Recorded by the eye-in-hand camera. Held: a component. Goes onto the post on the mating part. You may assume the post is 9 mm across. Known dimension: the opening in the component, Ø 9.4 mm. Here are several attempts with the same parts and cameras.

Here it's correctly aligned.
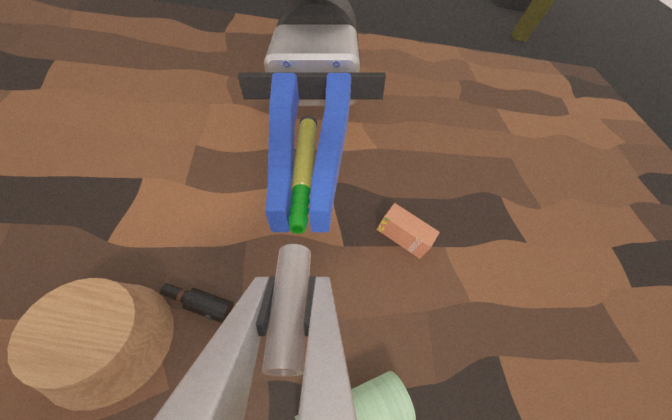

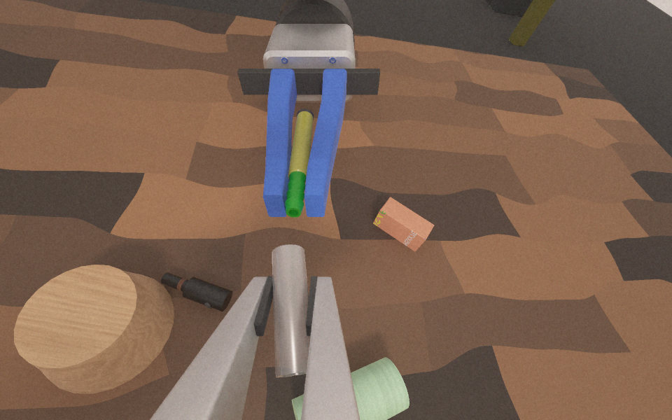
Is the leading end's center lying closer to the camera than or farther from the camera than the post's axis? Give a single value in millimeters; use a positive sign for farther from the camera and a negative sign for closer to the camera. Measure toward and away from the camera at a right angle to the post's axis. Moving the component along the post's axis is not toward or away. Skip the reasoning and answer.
-1
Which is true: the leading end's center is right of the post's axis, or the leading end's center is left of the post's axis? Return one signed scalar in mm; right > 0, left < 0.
0
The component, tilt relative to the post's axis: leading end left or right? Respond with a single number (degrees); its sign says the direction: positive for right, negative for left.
-10
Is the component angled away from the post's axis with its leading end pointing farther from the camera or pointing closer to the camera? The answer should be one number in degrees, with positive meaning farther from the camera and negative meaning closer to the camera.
-6
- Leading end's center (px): (288, 251)
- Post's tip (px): (293, 212)
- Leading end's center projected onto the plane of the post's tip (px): (293, 210)
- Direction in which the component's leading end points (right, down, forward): [-0.15, -0.84, 0.52]

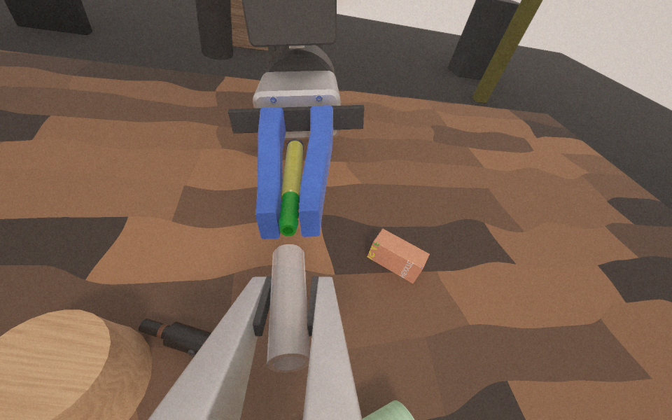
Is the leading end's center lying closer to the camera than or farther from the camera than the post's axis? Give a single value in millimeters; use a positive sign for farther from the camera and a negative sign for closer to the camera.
4
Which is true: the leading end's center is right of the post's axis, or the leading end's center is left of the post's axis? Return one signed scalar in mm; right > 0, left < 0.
1
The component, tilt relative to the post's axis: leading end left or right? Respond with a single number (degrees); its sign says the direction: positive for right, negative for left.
-3
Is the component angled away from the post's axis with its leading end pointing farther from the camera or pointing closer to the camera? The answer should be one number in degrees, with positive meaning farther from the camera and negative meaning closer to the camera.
1
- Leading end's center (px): (288, 254)
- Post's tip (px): (288, 230)
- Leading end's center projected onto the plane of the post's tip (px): (290, 237)
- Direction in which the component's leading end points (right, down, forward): [-0.13, -0.64, 0.76]

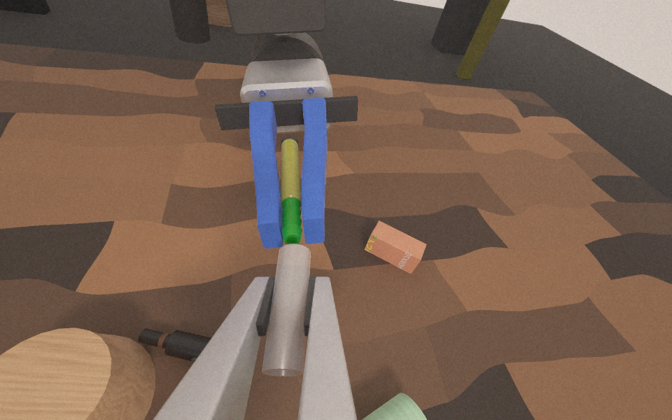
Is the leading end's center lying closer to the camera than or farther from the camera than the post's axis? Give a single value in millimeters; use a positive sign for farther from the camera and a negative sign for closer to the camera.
1
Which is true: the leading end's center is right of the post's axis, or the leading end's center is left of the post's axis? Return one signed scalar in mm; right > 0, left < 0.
1
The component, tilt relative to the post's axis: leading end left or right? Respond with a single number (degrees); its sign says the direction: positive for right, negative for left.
7
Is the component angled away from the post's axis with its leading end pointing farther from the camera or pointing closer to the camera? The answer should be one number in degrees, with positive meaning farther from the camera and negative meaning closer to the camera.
-8
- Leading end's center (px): (295, 251)
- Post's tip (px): (292, 240)
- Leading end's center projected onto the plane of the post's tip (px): (294, 242)
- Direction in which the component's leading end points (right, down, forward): [0.00, -0.78, 0.62]

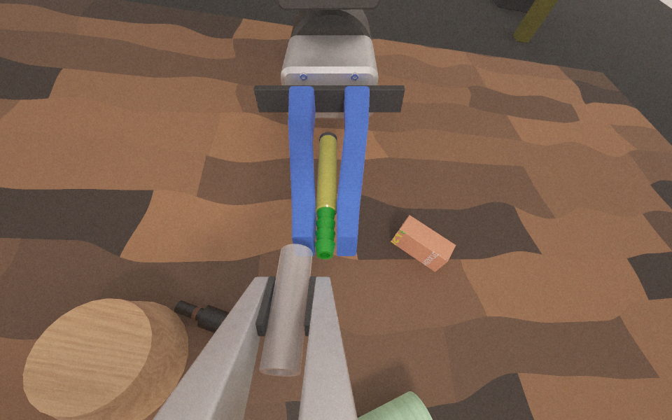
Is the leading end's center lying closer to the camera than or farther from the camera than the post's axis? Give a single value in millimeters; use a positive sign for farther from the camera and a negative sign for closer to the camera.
-2
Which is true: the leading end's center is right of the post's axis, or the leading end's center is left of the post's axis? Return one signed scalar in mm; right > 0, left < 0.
-12
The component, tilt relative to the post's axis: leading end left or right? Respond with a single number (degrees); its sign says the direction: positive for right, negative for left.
2
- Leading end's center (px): (296, 251)
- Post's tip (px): (324, 255)
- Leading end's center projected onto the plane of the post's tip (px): (296, 251)
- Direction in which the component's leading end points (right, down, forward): [0.04, -0.78, 0.62]

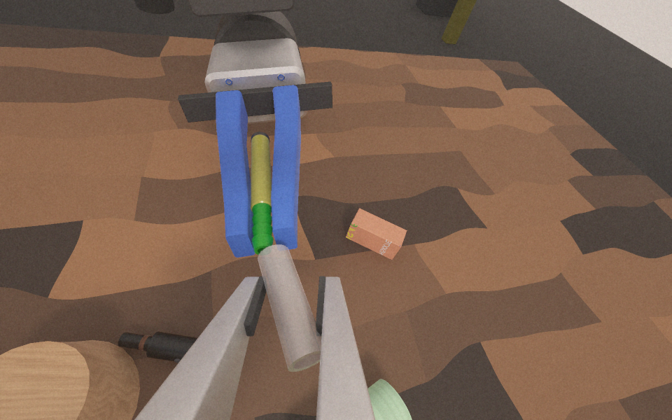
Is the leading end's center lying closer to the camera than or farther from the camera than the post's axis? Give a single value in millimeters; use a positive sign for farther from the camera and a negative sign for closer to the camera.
1
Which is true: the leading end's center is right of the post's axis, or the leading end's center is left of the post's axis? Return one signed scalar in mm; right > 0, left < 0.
4
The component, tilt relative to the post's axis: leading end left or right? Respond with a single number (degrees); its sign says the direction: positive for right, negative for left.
-12
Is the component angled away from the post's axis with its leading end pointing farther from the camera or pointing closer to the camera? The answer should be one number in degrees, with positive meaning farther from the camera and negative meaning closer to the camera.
4
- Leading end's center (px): (273, 254)
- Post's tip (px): (263, 250)
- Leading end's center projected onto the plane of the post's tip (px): (273, 251)
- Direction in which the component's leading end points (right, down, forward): [-0.39, -0.67, 0.63]
